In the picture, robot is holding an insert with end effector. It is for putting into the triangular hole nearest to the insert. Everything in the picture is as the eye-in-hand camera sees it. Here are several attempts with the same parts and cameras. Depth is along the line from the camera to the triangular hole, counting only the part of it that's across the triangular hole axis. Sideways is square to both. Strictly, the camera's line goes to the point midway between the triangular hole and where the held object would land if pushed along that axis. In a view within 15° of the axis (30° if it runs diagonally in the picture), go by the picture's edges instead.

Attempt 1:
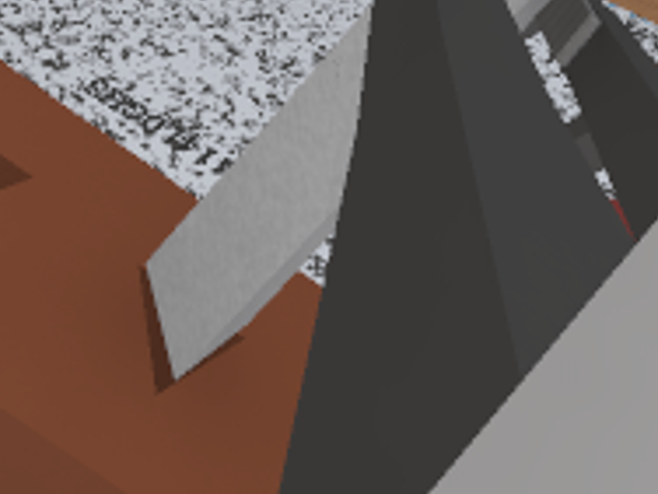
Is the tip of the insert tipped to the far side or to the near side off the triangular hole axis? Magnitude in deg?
Near side, 3°
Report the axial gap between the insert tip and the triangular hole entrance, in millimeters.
1.3 mm

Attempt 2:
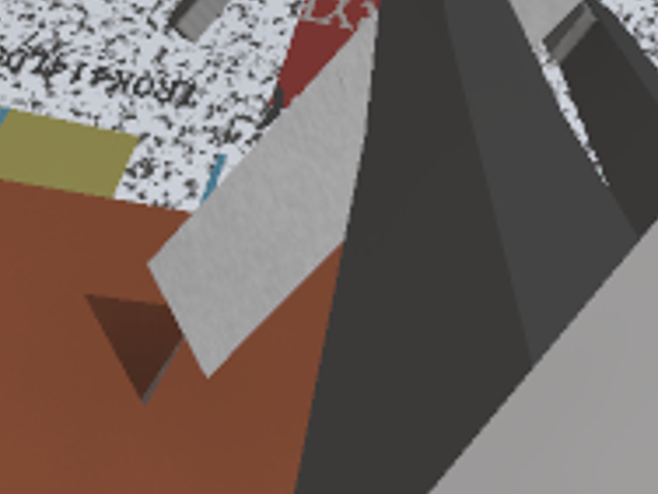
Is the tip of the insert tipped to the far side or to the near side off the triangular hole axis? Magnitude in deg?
Near side, 6°
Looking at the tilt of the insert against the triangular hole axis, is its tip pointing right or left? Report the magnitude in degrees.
Left, 8°
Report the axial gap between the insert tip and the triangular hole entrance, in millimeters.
12.2 mm

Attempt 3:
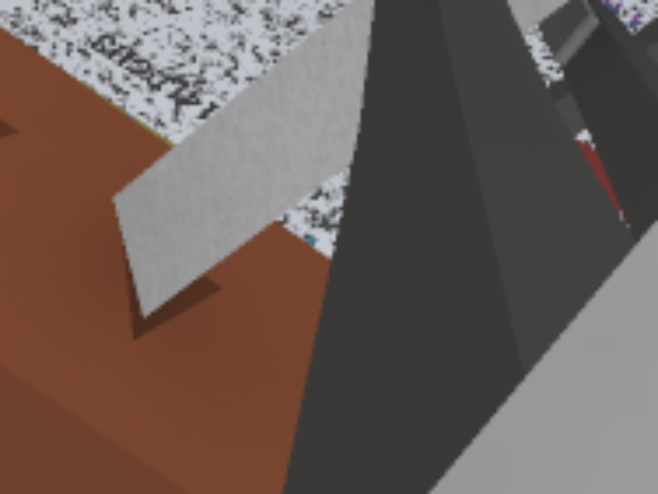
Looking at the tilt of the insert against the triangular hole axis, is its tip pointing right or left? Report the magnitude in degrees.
Left, 7°
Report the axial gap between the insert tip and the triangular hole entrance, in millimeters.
2.5 mm

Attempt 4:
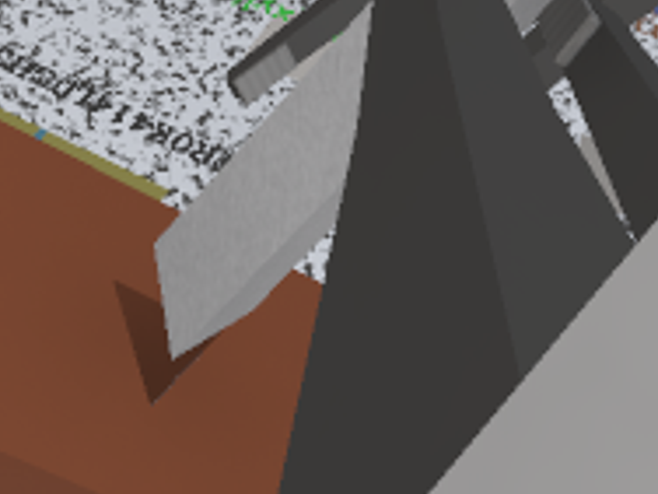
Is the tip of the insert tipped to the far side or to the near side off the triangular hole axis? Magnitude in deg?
0°
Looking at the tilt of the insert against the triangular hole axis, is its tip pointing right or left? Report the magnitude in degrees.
0°
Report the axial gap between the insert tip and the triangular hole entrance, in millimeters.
6.5 mm

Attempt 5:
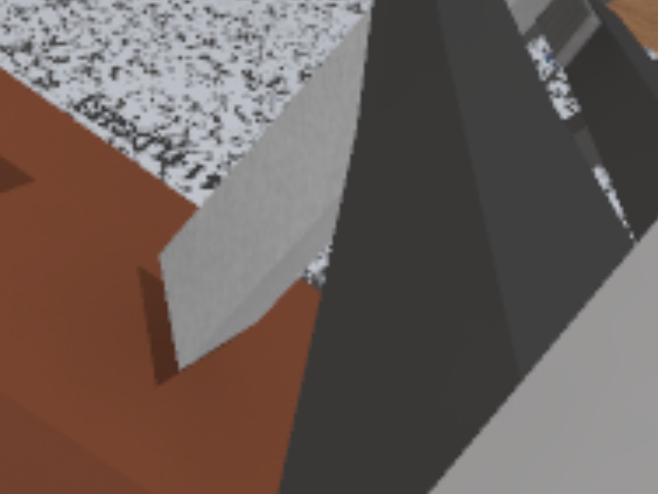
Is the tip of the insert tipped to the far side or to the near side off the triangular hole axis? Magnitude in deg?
Far side, 1°
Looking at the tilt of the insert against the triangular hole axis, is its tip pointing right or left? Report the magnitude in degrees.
Right, 1°
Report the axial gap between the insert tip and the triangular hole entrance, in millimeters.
5.7 mm

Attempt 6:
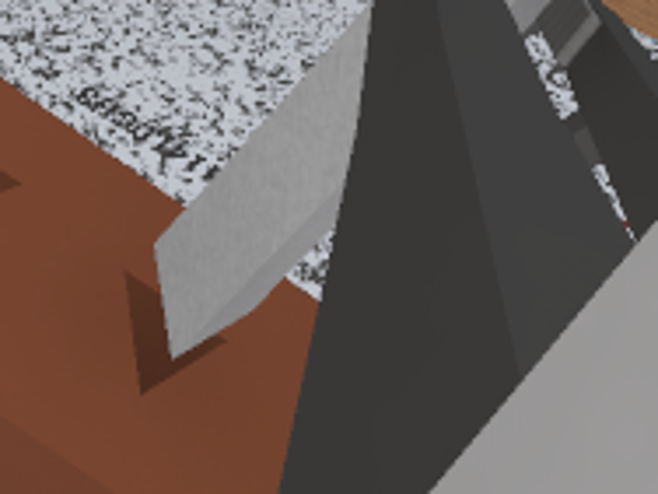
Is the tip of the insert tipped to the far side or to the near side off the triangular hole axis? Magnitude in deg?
0°
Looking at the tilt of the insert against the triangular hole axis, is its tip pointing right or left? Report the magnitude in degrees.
0°
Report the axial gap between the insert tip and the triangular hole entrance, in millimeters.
6.0 mm
